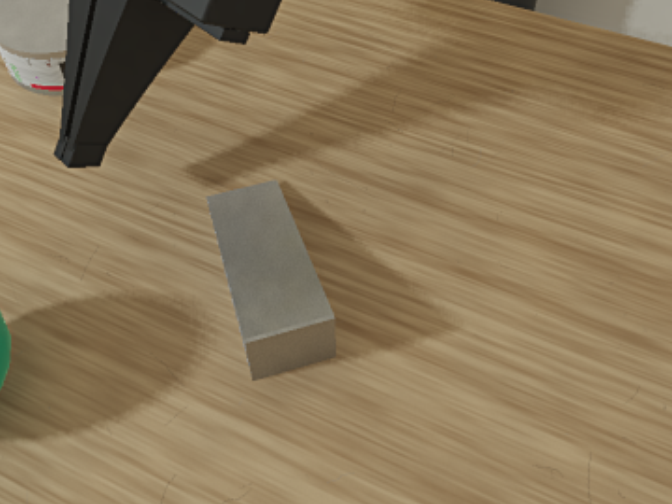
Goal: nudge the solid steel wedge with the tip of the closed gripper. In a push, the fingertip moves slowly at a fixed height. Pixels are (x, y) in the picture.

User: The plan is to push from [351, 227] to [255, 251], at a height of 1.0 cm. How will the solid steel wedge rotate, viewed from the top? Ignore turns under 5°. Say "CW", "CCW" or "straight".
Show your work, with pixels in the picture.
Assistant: In the picture, it goes mostly left.
The center of mass is at [271, 284].
The push's line passes above the center of mass.
Pushing left, above the center of mass, turns it counterclockwise.
Answer: CCW
